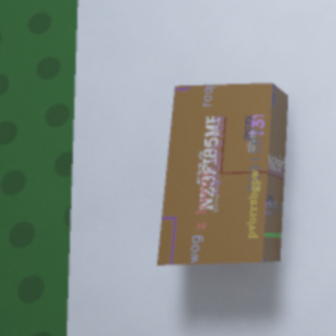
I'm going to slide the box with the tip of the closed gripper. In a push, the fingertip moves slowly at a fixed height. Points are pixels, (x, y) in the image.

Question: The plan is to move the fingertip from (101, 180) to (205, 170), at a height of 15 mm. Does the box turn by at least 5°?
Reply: No.
